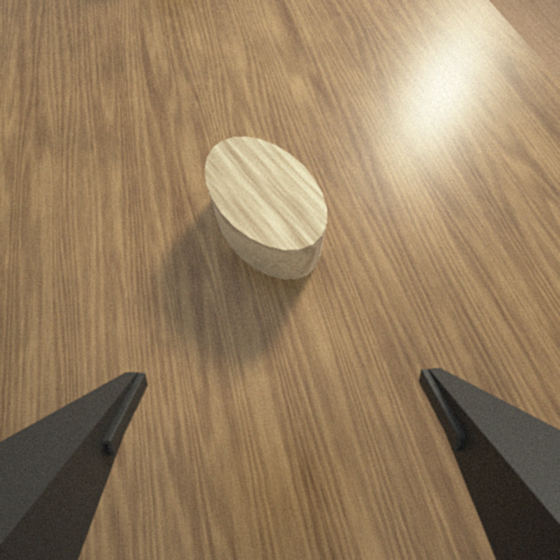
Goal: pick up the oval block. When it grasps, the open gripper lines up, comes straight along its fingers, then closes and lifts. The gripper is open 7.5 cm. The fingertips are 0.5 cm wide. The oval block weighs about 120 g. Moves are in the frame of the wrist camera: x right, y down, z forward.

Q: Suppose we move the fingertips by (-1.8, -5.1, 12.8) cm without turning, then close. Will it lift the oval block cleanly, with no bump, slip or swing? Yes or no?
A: No
